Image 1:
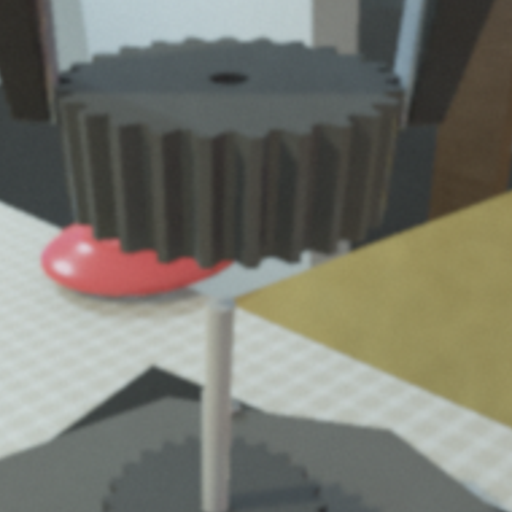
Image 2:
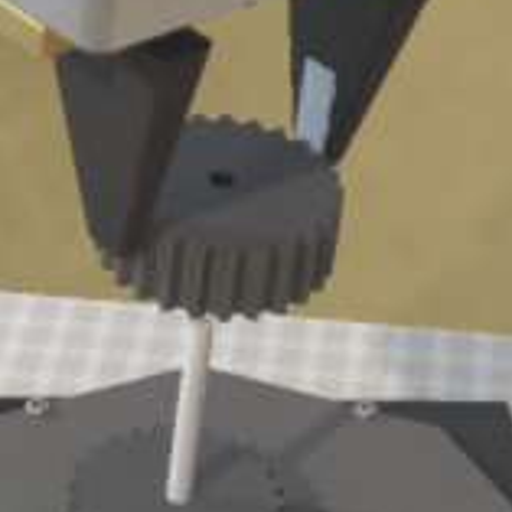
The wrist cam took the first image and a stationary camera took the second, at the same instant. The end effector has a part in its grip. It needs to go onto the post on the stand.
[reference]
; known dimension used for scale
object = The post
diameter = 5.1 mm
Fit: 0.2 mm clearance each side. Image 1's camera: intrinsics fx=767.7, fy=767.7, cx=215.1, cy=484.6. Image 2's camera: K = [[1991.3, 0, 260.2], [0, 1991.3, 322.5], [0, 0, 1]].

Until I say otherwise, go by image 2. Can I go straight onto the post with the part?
Yes. It's lined up and straight, so push it straight on.
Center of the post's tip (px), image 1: (220, 303)
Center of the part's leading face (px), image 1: (227, 196)
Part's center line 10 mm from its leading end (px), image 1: (228, 126)
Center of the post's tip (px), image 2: (201, 322)
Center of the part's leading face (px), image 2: (214, 248)
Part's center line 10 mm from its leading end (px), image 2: (219, 206)
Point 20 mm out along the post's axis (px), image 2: (212, 241)
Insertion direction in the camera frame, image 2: [-0.12, 0.79, 0.59]
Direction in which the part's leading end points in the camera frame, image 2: [-0.11, 0.79, 0.61]
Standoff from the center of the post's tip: 18.0 mm
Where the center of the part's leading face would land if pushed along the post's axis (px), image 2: (204, 321)
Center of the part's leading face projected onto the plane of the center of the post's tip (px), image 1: (224, 303)
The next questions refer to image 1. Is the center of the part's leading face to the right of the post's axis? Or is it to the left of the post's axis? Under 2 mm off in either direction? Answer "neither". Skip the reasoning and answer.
neither
